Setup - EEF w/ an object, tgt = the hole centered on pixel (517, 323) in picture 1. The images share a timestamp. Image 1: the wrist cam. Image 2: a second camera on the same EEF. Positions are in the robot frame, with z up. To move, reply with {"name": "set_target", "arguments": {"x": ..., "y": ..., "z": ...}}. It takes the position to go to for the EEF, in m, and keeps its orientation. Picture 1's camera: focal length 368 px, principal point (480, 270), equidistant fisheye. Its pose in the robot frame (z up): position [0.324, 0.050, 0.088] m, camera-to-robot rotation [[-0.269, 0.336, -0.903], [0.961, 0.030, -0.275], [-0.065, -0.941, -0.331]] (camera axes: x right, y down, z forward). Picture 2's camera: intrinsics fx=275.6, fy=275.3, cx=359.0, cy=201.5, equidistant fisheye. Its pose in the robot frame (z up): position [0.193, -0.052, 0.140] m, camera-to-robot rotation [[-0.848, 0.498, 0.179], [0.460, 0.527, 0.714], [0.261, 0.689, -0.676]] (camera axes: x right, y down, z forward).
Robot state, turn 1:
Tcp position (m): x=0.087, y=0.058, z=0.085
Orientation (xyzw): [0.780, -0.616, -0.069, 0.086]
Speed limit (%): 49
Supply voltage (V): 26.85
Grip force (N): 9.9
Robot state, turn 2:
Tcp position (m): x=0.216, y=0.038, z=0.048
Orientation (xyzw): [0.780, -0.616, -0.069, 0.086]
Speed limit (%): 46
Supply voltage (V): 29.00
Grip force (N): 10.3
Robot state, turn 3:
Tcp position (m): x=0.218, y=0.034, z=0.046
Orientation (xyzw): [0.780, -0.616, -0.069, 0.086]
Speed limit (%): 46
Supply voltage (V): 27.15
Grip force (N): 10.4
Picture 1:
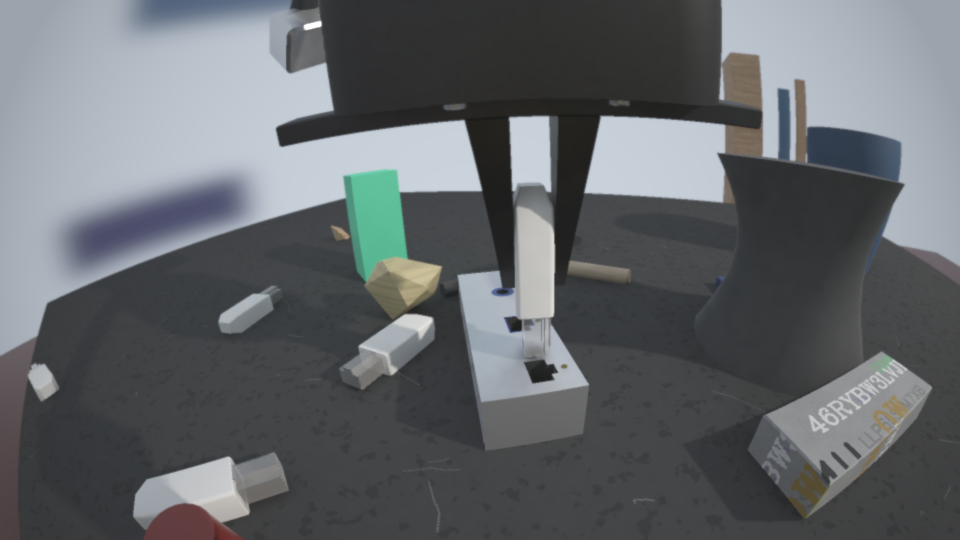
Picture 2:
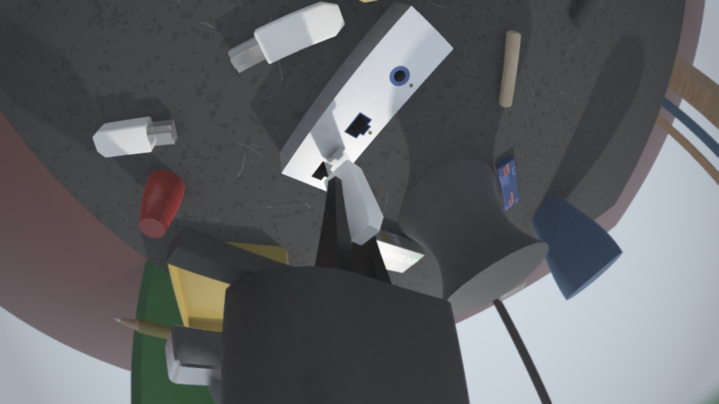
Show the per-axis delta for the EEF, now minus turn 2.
x=0.002, y=-0.004, z=-0.002
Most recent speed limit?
46%
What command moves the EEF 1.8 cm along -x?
{"name": "set_target", "arguments": {"x": 0.200, "y": 0.034, "z": 0.046}}
